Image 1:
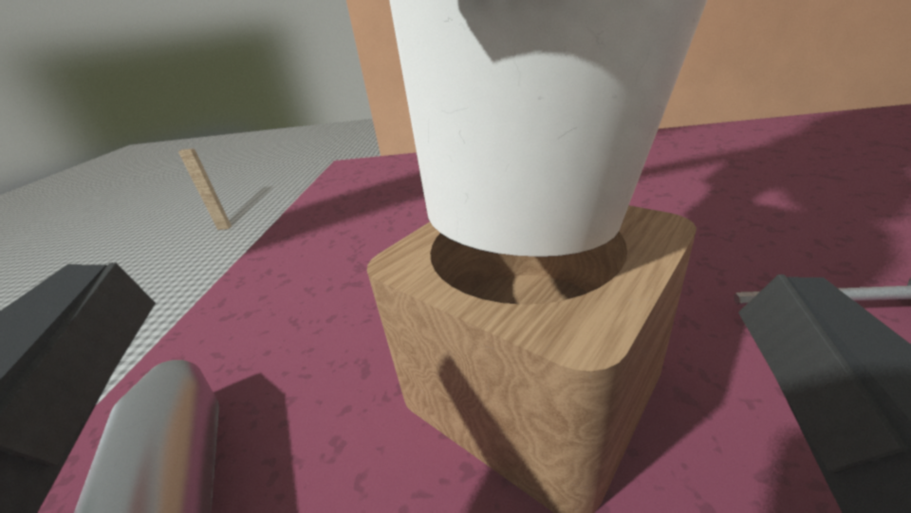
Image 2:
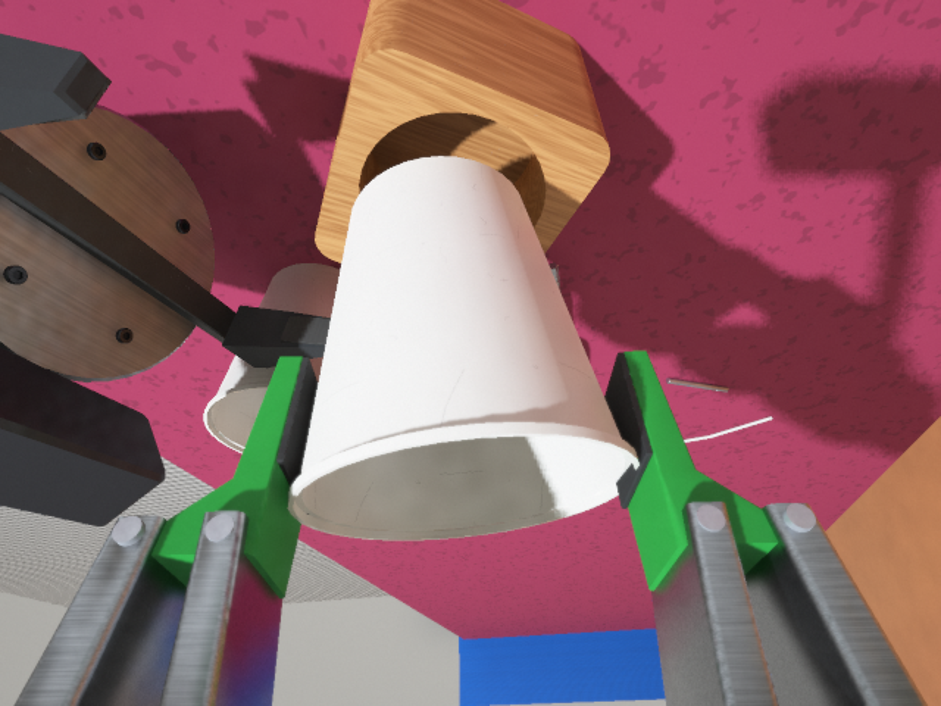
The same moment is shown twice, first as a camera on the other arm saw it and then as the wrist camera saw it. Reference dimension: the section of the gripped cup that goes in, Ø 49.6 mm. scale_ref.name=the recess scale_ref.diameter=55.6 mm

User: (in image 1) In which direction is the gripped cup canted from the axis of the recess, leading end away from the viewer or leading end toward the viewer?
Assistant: Toward
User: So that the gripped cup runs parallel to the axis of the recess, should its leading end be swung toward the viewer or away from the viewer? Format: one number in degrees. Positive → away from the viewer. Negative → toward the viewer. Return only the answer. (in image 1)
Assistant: 4
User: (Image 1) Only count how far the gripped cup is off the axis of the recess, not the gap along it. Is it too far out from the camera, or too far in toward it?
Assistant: Too far in toward the camera, 4.0 mm.
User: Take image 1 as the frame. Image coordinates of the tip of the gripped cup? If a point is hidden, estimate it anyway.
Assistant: [521, 211]
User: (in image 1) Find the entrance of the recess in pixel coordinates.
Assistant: [524, 243]
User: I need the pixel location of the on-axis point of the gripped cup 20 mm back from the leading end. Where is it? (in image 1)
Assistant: [527, 134]
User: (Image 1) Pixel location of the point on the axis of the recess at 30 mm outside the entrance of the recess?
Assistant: [521, 140]
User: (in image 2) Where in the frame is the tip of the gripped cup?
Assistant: [438, 228]
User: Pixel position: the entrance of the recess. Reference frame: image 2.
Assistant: [452, 200]
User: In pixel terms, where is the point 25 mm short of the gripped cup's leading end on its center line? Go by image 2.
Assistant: [446, 298]
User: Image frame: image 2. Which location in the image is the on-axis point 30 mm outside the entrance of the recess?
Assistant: [453, 272]
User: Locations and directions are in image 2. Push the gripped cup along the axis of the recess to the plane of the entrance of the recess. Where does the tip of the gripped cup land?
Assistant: [439, 200]
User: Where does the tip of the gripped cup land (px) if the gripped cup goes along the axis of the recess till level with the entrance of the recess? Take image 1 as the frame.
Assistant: [522, 250]
